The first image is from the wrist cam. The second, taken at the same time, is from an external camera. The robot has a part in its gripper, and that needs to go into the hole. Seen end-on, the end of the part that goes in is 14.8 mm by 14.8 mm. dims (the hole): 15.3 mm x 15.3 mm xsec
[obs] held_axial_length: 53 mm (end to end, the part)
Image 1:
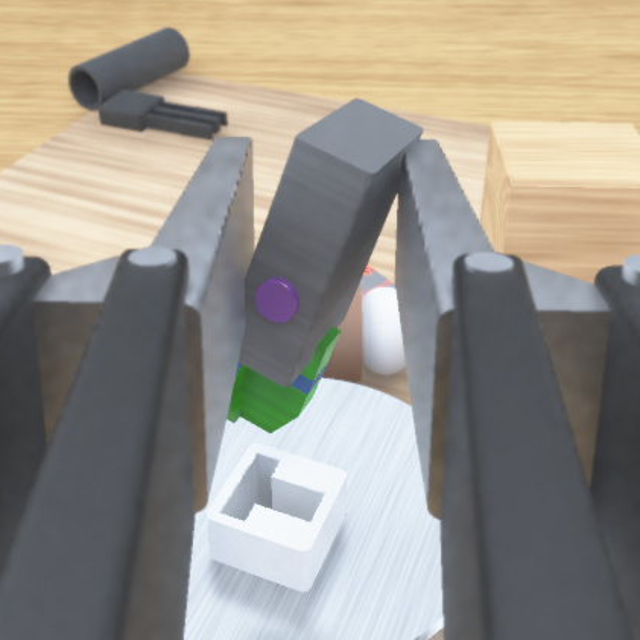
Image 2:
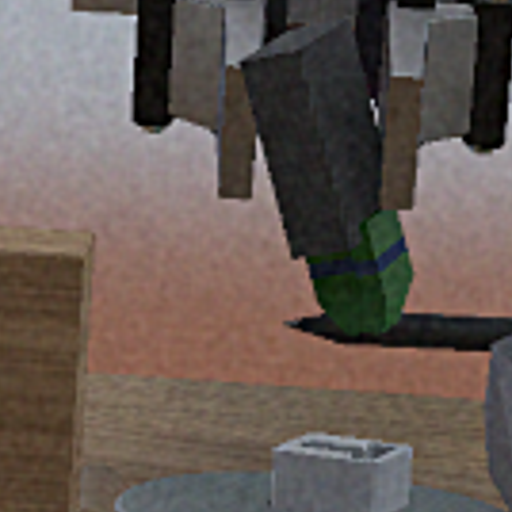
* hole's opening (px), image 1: (278, 493)
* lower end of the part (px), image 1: (253, 416)
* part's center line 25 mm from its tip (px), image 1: (301, 294)
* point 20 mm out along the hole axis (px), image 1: (276, 408)
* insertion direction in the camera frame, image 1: [0.00, 0.87, 0.49]
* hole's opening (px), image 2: (343, 447)
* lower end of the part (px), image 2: (371, 329)
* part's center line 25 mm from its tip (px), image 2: (335, 194)
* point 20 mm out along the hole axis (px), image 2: (350, 335)
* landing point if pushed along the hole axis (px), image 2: (363, 446)
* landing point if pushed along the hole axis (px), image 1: (256, 506)

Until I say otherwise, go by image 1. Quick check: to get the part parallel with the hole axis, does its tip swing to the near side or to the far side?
far side

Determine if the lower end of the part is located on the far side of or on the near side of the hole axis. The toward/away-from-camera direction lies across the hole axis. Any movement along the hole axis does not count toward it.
near side

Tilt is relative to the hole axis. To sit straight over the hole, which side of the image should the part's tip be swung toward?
Right
